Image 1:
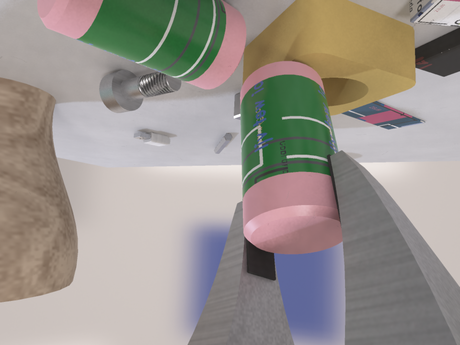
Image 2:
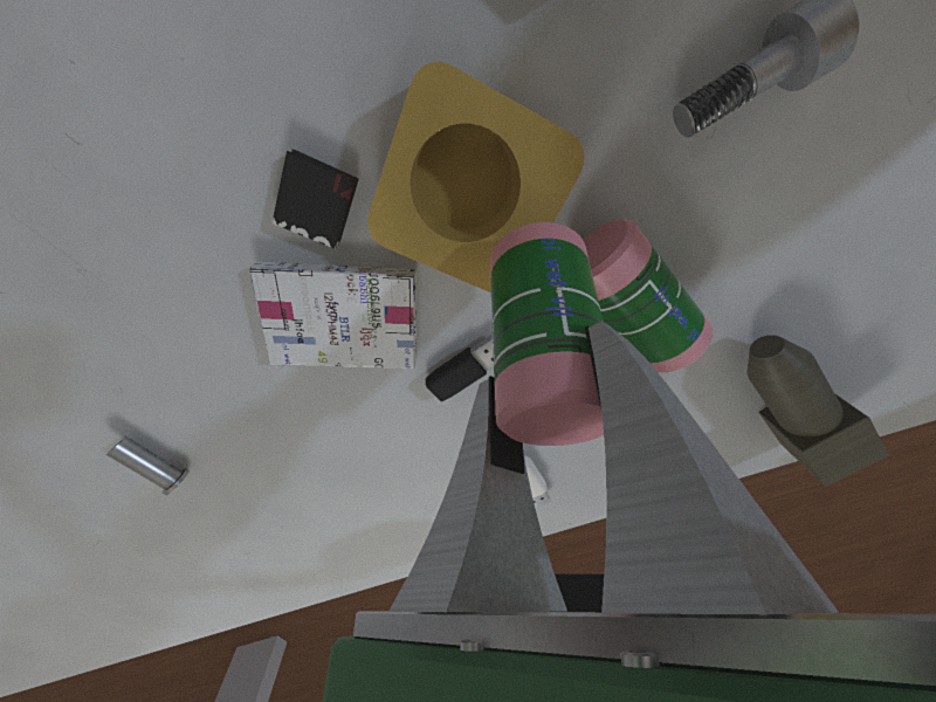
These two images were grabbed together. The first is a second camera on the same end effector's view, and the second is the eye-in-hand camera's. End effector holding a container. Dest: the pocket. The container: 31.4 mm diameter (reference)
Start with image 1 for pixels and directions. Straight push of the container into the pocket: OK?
No. Swing the container's rear end 8° left and 26° farther from the camera, pivoting on its leading end. Move the container 18 mm right and 25 mm farther from the camera. Then slide it straight in.
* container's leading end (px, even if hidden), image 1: [280, 91]
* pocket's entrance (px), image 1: [325, 93]
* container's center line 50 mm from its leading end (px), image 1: [294, 206]
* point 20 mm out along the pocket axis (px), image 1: [325, 137]
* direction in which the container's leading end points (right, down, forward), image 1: [0.00, -0.83, 0.56]
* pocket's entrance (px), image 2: [465, 186]
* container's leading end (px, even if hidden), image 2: [536, 257]
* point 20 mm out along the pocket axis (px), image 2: [468, 196]
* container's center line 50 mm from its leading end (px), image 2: [555, 391]
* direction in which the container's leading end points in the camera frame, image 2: [0.00, -0.83, 0.56]
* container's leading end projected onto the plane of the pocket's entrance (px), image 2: [532, 250]
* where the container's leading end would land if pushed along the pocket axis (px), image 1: [281, 71]
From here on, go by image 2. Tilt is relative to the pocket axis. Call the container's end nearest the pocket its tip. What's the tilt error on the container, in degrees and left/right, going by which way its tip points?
2° right
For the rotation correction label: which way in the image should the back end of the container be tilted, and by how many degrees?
Right, 2°
